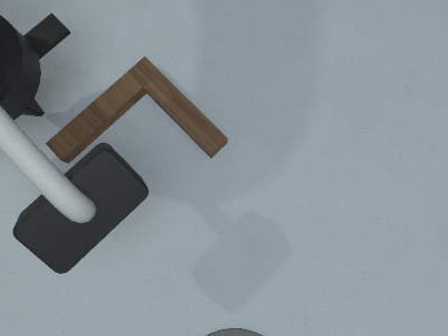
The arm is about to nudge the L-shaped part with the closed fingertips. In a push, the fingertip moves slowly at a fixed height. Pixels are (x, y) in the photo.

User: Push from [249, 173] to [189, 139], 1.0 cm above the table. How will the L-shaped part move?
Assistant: It slides along with almost no turn.
